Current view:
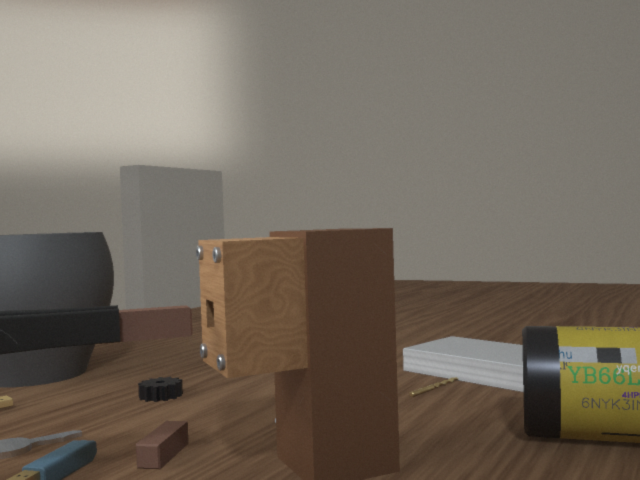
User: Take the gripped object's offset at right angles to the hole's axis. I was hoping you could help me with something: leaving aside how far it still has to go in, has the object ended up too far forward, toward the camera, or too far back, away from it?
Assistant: forward
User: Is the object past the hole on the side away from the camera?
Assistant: No
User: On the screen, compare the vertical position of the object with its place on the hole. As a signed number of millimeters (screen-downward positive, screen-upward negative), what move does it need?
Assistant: -1 mm
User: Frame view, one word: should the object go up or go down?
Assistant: up
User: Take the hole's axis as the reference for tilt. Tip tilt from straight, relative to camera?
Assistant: 6° toward the camera.
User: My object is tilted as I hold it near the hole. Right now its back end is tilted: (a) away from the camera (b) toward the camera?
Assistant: a
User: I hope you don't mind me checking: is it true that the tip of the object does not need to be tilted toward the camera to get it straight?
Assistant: Yes
